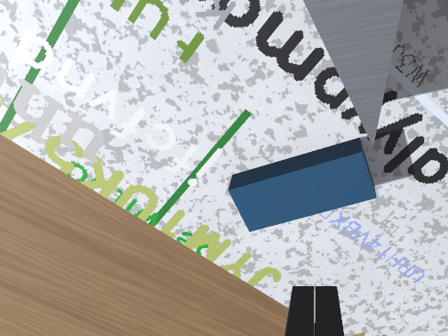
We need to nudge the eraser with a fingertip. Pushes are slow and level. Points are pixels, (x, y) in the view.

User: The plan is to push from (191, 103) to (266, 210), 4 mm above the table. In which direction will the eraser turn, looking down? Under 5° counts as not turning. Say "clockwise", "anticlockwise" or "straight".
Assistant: anticlockwise
